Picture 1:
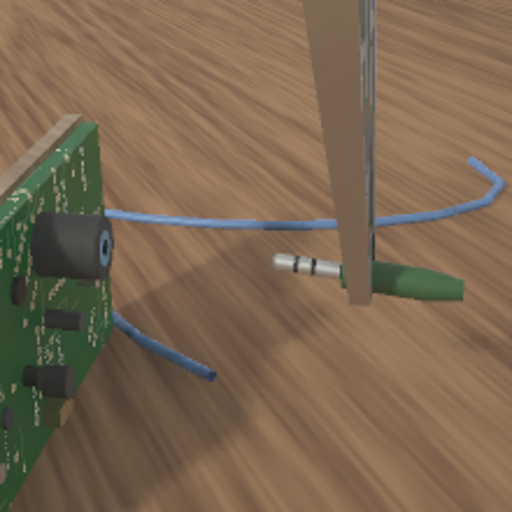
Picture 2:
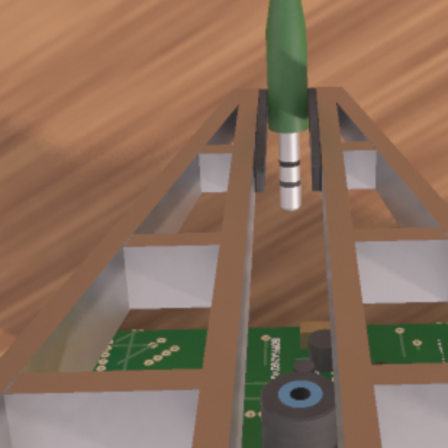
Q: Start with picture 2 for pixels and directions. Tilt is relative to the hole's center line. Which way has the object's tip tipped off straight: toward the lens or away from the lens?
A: Toward the lens, by 5.7°.
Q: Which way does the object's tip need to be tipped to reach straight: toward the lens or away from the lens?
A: Away from the lens, by 5.7°.
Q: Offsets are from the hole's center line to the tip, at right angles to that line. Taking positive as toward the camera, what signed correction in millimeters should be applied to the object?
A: +0.9 mm
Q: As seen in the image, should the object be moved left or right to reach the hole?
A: Right
